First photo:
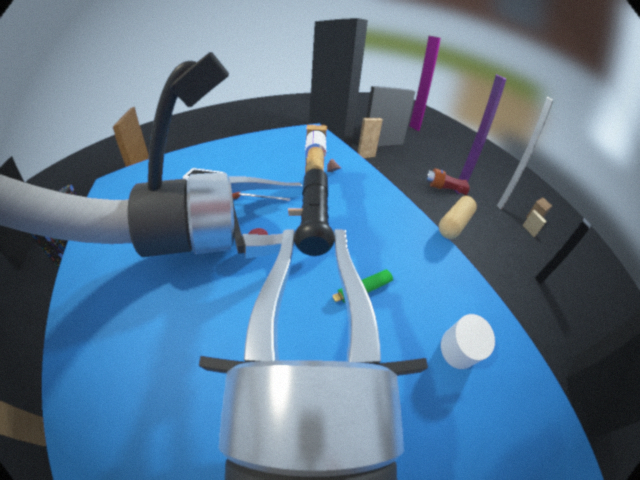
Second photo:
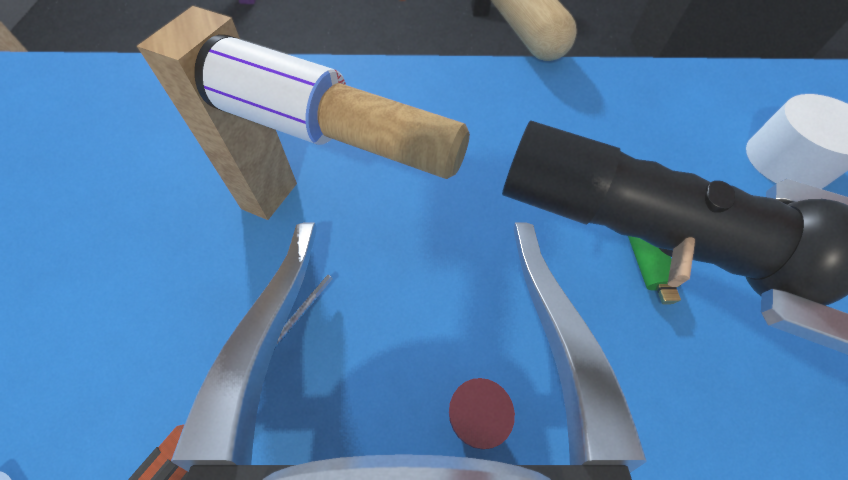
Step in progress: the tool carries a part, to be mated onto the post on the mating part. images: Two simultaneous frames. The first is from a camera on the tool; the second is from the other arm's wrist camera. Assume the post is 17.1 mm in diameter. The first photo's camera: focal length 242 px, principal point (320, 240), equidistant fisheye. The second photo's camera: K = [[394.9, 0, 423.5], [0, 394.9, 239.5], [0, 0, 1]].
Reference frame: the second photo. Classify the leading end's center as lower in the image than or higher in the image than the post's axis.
Higher

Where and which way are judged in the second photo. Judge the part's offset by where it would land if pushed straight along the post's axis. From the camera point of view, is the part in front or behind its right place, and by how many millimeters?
In front, 3 mm

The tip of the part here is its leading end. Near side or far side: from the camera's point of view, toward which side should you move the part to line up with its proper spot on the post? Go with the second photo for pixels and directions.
Far side

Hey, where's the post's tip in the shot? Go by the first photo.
(314, 173)

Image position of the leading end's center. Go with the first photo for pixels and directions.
(315, 178)

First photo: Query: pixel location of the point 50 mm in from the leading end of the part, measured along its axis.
(314, 215)

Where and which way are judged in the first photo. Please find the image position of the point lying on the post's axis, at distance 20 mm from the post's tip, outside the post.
(314, 185)

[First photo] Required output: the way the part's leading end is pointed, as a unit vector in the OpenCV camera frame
[0.00, -0.73, 0.68]

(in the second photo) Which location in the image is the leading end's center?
(515, 158)

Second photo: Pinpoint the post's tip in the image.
(461, 153)

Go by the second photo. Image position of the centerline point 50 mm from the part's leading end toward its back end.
(701, 220)

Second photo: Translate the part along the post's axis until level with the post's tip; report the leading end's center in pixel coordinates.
(464, 141)

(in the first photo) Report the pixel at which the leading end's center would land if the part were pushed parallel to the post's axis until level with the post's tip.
(316, 169)

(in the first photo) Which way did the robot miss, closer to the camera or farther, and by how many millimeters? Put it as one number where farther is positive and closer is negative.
-4 mm
